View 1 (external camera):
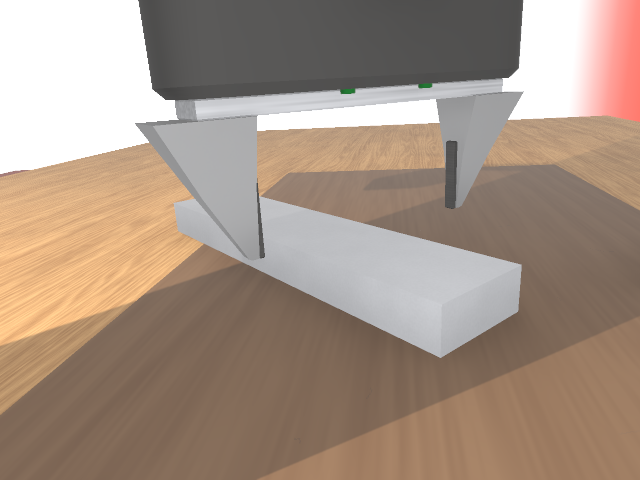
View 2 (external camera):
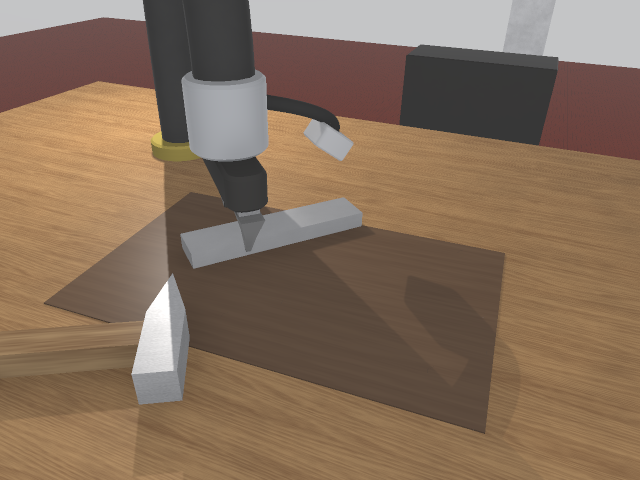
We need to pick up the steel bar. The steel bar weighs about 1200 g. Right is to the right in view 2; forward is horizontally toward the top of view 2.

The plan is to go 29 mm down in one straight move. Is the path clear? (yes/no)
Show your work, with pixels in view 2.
Path of the gripper's tip: (236, 226) to (238, 250)
Height above the table: 24 mm to -5 mm
After 25 mm, a finger hits the table at (229, 225).
Answer: no
